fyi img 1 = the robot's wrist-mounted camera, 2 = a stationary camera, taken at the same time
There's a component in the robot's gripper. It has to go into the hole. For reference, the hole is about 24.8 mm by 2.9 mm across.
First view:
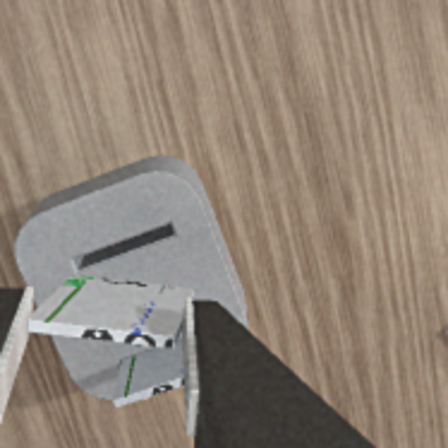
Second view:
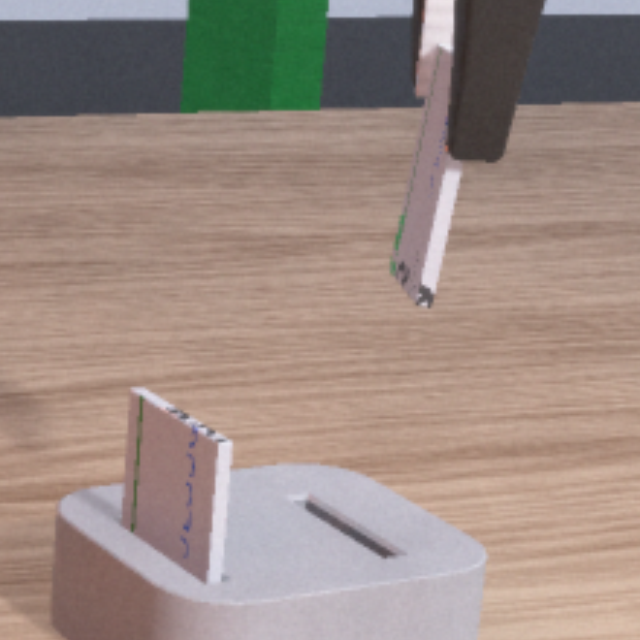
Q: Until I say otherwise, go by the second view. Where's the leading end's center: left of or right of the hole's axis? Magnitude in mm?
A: Right, 6 mm
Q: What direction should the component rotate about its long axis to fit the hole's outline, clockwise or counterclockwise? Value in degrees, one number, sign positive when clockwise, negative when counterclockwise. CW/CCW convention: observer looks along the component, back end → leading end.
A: -26
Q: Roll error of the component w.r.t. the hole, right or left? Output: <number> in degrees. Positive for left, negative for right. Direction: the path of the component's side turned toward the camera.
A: 26
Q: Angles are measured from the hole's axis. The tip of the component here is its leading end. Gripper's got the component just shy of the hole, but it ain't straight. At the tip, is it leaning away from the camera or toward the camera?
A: Toward
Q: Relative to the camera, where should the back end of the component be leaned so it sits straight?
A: Toward the camera
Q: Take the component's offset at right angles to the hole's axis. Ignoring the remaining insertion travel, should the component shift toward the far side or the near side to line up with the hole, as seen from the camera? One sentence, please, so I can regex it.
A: It should shift toward the far side.
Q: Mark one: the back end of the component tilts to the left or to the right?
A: right
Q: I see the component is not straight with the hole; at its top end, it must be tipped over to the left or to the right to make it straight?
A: It must be tipped to the left.
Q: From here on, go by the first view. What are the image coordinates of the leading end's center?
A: (132, 286)
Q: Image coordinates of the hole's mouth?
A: (123, 247)
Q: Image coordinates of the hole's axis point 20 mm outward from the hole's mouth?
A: (113, 278)
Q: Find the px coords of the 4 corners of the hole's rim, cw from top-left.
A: (72, 260), (170, 224), (174, 235), (77, 271)
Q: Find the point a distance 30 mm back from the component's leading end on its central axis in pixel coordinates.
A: (101, 331)
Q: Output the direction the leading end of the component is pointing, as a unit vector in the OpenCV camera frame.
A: [0.09, -0.30, 0.95]
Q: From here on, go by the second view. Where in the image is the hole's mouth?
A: (344, 524)
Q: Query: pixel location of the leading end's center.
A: (409, 289)
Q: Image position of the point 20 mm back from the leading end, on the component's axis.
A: (440, 143)
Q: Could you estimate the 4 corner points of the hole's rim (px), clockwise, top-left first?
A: (289, 497), (306, 494), (402, 553), (385, 555)
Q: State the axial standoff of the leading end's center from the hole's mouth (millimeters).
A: 36 mm
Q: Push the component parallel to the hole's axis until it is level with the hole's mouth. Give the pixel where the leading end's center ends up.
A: (384, 539)
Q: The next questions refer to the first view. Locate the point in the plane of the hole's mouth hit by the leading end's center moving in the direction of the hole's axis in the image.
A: (147, 229)
